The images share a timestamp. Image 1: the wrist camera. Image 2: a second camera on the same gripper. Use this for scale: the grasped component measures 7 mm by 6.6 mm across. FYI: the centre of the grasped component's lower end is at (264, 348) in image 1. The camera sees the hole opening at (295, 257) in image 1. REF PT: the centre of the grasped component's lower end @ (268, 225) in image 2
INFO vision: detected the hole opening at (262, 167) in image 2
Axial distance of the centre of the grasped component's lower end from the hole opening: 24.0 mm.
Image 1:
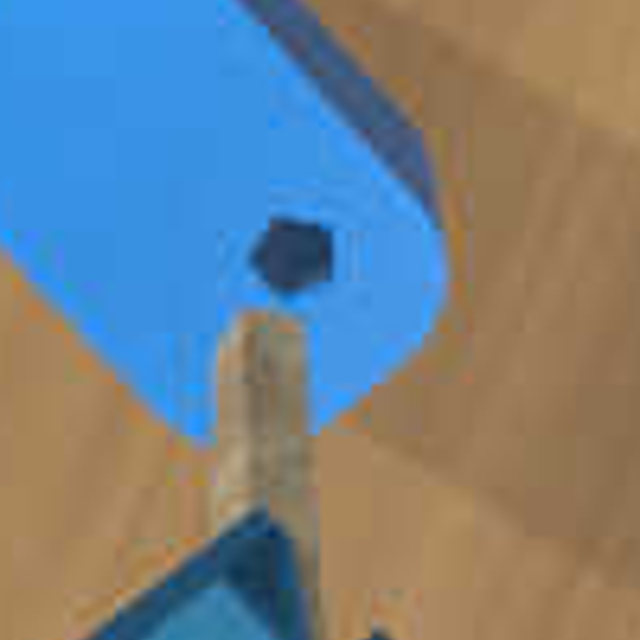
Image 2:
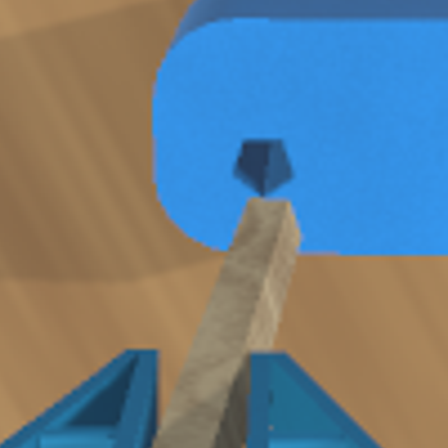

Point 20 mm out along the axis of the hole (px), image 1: (291, 339)
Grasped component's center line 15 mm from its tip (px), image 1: (266, 433)
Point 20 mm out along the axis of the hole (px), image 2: (253, 221)
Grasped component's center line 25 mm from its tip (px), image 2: (240, 311)
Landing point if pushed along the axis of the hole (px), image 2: (277, 160)
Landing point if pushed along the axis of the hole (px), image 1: (272, 249)
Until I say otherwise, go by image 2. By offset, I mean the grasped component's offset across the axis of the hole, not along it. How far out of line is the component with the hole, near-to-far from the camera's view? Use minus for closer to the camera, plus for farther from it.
-1.2 mm
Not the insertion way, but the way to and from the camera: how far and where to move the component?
1.2 mm farther from the camera
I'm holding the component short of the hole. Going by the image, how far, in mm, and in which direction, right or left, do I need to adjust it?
1.7 mm, left
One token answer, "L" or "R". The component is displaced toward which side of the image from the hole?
R
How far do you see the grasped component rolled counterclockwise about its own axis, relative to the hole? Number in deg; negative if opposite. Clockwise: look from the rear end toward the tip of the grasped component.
0.0
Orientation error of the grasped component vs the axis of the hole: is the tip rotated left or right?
Right
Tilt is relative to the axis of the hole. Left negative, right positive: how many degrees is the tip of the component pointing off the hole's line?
3.4°
